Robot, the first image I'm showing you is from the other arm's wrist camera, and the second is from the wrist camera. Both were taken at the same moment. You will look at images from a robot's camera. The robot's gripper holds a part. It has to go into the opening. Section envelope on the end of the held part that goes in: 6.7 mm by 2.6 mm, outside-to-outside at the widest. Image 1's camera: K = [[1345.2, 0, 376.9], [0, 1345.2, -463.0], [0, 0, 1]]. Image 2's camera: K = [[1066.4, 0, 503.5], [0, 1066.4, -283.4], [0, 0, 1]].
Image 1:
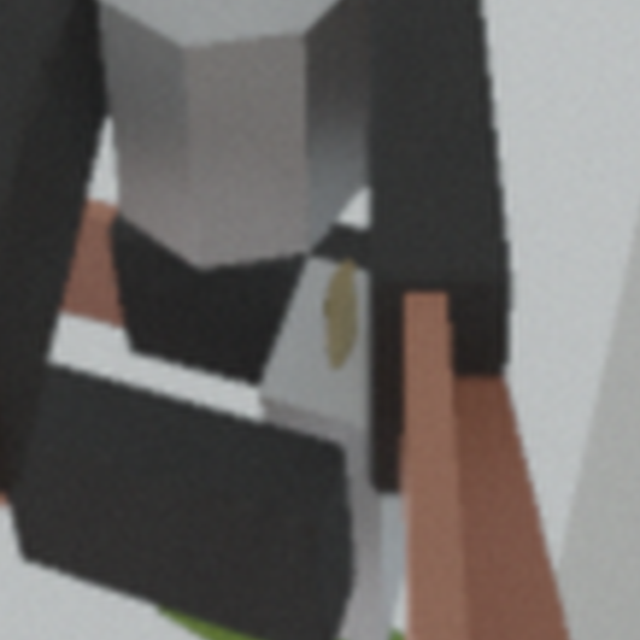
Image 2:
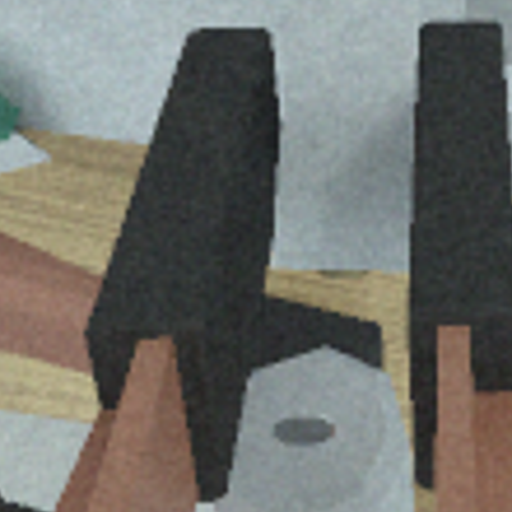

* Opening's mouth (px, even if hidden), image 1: [246, 178]
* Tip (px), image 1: [339, 288]
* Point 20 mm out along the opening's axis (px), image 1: [253, 324]
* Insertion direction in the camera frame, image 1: [0.00, -0.92, -0.38]
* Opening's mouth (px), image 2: [302, 429]
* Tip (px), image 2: [343, 270]
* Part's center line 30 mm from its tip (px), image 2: [353, 84]
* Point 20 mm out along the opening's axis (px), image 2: [288, 321]
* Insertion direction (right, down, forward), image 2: [0.00, 0.90, 0.43]
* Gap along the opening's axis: 18.7 mm
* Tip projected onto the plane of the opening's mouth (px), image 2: [352, 368]
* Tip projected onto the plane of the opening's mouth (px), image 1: [337, 152]

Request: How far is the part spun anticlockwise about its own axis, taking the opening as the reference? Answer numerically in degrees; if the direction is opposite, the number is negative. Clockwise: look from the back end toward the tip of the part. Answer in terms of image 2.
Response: +5

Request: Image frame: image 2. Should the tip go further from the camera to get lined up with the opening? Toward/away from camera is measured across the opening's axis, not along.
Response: No

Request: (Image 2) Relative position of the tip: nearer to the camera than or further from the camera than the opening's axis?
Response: Further

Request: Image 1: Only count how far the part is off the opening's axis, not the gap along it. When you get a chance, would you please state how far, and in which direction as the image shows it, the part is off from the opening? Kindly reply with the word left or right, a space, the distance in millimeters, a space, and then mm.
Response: right 8.9 mm

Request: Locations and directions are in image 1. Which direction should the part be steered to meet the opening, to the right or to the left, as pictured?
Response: It should be steered to the left.
